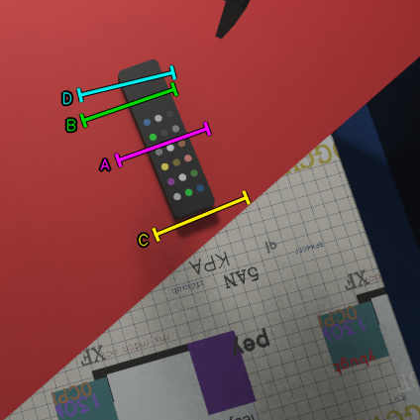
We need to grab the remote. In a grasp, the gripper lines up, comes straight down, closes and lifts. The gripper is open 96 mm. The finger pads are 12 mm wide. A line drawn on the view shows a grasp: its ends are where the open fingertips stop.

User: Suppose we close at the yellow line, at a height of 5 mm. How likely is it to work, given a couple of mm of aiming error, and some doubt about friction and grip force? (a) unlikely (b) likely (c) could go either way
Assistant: a
